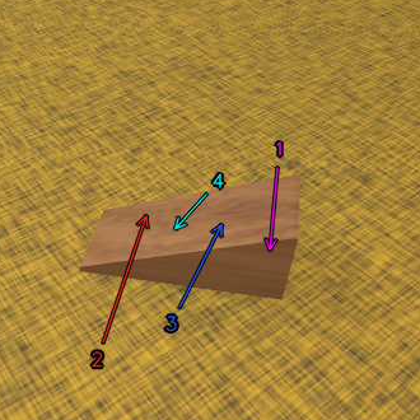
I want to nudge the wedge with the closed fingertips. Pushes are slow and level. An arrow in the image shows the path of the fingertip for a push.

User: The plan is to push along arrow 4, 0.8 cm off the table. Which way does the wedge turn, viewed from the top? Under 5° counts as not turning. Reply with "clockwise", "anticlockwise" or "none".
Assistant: anticlockwise
